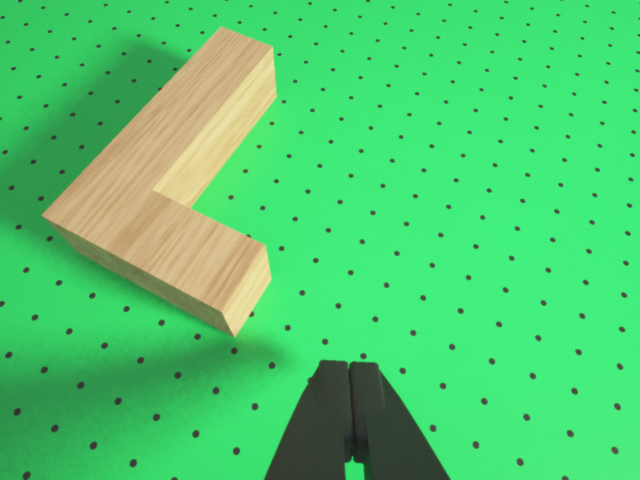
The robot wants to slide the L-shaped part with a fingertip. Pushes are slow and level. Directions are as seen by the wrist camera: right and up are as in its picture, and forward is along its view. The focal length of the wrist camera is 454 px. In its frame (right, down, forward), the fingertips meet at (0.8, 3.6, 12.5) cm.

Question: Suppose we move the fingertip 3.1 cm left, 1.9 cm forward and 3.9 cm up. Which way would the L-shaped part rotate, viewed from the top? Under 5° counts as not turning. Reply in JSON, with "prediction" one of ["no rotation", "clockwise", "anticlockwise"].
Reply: {"prediction": "no rotation"}
